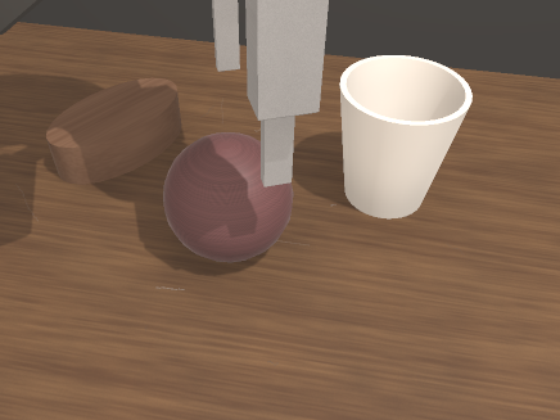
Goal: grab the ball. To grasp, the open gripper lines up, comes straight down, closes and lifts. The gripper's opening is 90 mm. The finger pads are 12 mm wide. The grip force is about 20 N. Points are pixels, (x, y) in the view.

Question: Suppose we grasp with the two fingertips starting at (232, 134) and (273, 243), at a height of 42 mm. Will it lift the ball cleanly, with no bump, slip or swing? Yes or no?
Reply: Yes
